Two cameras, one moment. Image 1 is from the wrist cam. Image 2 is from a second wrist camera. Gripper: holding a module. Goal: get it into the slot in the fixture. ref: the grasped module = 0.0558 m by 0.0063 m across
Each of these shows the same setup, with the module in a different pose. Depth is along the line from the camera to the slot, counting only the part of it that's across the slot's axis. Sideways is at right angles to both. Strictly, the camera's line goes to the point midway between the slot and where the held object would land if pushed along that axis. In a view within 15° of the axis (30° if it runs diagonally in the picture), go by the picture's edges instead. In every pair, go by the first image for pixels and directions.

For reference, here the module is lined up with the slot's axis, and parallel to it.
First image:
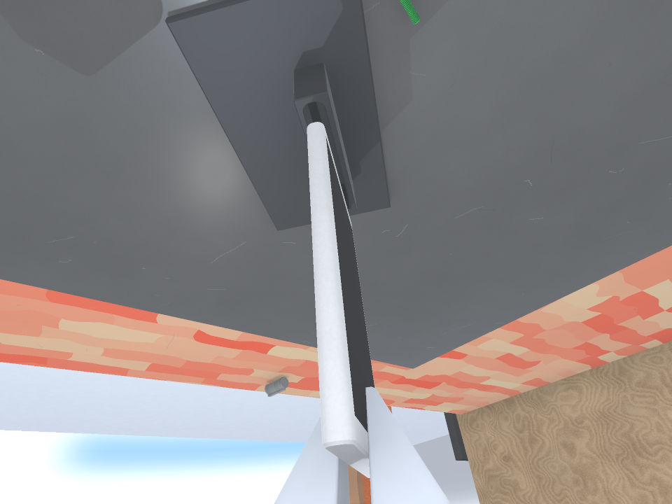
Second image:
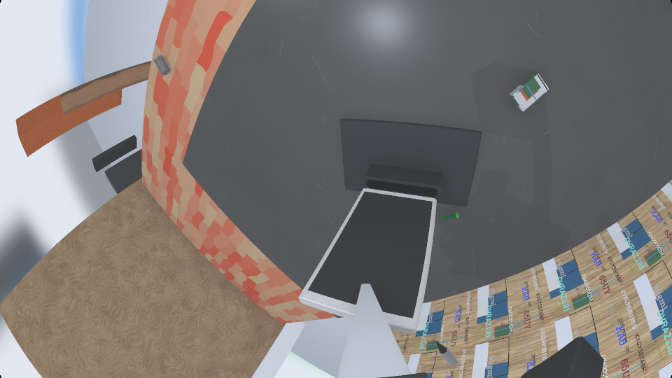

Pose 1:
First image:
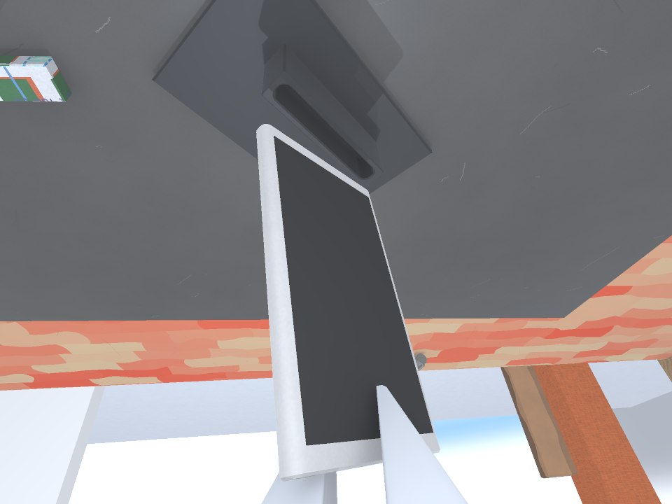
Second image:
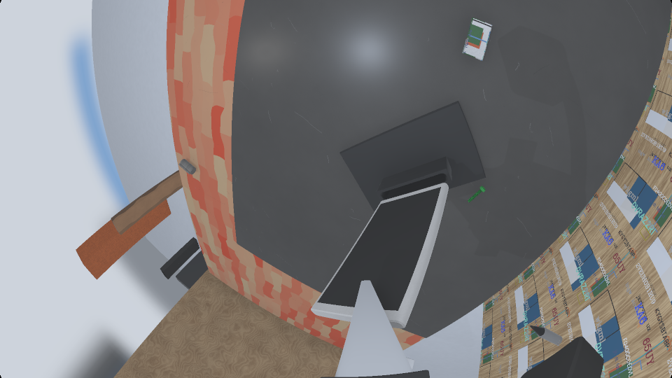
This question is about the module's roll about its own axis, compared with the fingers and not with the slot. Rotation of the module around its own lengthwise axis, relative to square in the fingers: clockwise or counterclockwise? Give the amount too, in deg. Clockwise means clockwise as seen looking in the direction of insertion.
Counterclockwise, 31.4 degrees
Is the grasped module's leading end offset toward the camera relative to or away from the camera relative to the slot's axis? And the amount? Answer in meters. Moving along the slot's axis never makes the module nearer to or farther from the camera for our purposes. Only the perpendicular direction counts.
Toward, 0.001 m
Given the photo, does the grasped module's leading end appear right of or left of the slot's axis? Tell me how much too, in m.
Left, 0.005 m
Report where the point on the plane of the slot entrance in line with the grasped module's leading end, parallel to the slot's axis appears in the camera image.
(317, 137)

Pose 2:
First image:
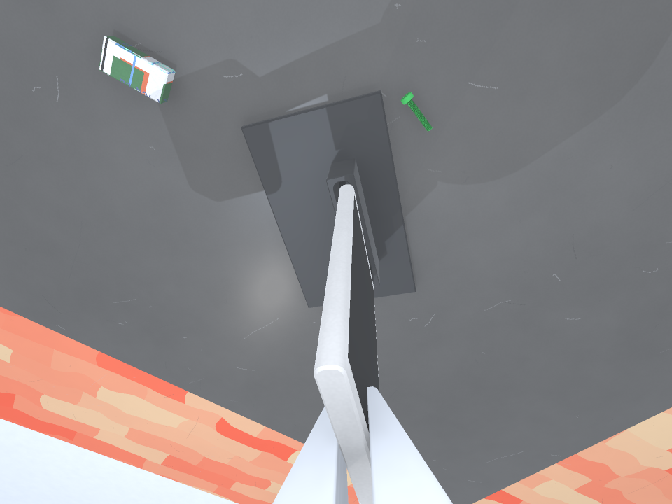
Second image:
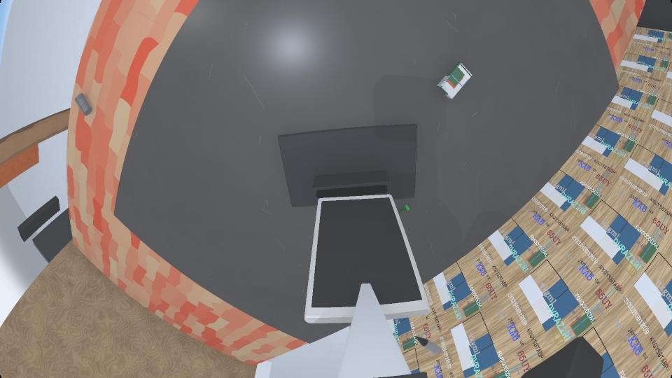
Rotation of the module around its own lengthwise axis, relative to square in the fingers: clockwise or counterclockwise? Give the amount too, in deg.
Clockwise, 0.9 degrees
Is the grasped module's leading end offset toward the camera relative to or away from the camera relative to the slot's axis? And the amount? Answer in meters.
Toward, 0.002 m
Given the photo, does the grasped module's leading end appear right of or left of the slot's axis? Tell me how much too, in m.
Right, 0.001 m
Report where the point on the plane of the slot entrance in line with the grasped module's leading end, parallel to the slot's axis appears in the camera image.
(358, 233)

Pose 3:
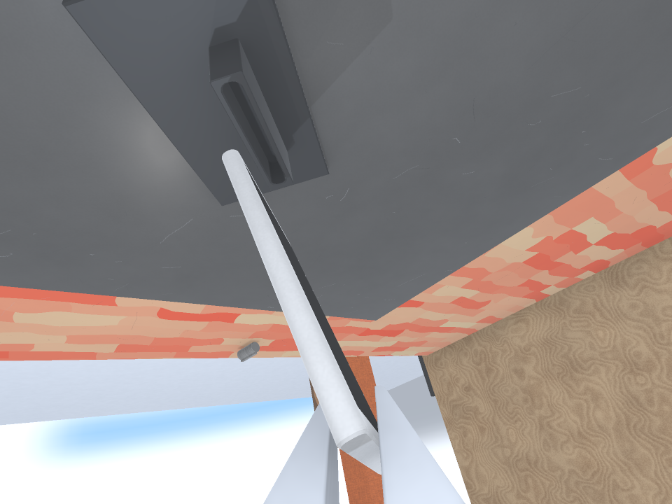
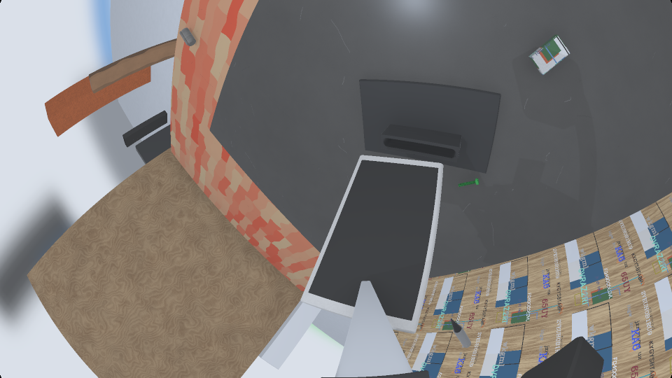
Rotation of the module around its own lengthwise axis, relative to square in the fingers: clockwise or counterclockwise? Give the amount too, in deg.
Counterclockwise, 1.3 degrees
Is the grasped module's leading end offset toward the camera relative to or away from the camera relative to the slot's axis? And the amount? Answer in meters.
Away, 0.006 m
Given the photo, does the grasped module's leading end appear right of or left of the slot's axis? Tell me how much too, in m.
Left, 0.003 m
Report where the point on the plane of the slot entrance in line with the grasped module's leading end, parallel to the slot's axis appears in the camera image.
(253, 152)

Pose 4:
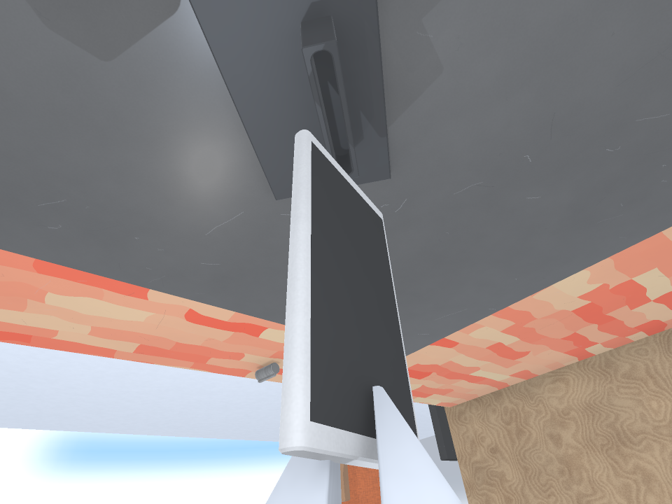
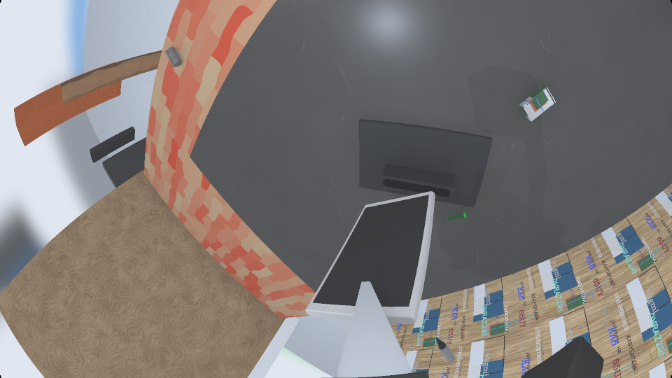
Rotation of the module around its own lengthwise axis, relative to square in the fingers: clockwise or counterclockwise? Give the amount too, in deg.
Counterclockwise, 22.8 degrees
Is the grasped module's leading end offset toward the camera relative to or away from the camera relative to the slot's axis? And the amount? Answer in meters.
Away, 0.011 m
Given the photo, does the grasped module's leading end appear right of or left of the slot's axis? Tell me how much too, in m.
0.000 m
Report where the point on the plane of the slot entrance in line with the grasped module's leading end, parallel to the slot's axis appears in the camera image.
(338, 145)

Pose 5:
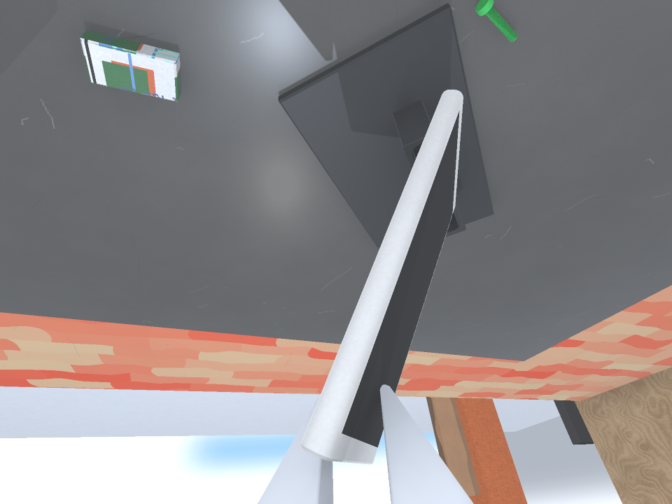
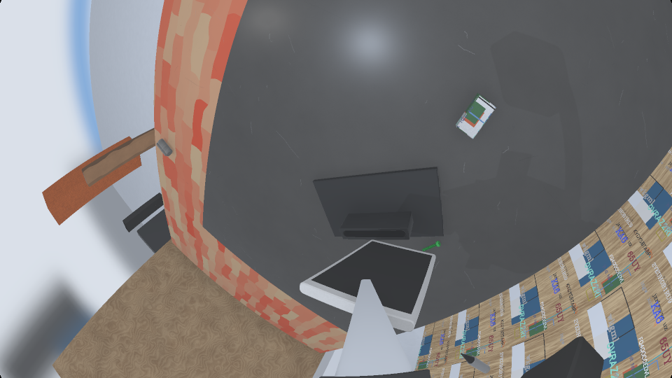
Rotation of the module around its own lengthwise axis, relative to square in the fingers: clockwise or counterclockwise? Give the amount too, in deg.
Counterclockwise, 1.7 degrees
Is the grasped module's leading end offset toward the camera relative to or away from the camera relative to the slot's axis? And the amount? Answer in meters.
Toward, 0.026 m
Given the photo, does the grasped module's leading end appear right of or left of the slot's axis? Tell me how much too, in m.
Right, 0.009 m
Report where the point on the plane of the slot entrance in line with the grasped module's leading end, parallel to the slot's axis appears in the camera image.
(441, 140)
